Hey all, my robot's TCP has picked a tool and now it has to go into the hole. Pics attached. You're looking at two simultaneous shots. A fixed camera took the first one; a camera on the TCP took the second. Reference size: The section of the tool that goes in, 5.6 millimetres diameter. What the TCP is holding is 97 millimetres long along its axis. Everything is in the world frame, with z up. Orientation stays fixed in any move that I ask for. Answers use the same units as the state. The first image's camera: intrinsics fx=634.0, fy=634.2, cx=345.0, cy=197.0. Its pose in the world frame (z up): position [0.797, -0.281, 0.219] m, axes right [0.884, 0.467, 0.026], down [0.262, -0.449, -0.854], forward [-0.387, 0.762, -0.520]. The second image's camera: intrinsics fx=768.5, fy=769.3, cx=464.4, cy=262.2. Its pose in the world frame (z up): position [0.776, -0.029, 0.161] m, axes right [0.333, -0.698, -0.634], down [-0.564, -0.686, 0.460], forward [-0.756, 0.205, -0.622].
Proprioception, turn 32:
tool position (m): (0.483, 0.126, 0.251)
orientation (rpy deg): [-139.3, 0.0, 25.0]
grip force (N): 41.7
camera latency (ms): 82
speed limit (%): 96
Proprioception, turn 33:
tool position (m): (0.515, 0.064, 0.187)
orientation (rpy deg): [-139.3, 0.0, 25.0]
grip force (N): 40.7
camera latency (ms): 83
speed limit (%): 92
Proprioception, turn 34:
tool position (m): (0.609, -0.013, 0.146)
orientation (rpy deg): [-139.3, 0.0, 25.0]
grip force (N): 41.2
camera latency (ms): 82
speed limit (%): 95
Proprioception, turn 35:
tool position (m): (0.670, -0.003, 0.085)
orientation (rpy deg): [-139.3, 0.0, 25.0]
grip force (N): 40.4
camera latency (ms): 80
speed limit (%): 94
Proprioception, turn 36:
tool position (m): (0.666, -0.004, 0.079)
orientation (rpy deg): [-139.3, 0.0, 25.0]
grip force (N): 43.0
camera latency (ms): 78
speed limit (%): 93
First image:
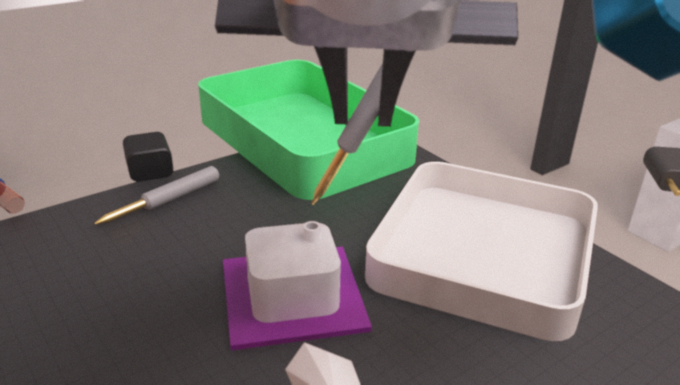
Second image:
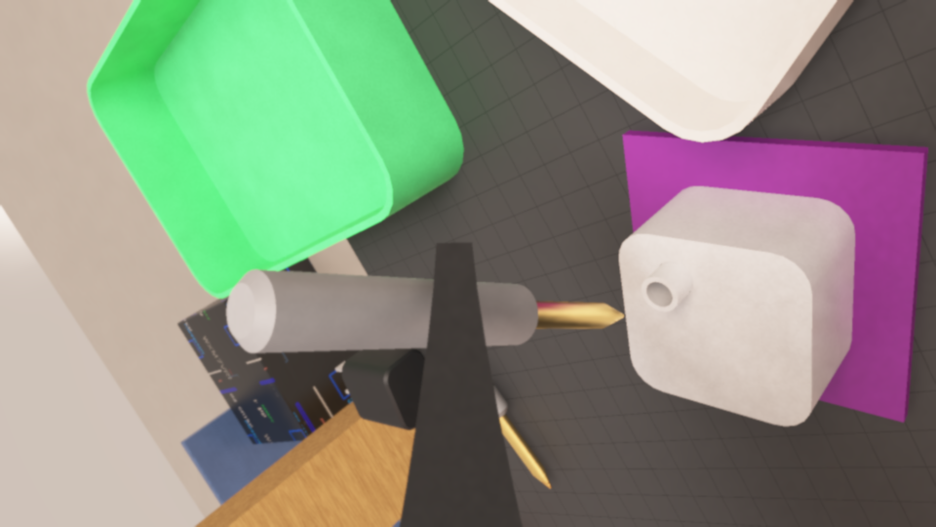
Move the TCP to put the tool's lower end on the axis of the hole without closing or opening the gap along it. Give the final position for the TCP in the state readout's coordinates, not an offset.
(0.667, -0.007, 0.079)
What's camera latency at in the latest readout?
78 ms
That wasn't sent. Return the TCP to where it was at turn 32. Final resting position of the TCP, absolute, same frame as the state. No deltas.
(0.483, 0.126, 0.251)
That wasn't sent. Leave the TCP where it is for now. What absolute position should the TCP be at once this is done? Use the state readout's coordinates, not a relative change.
(0.666, -0.004, 0.079)
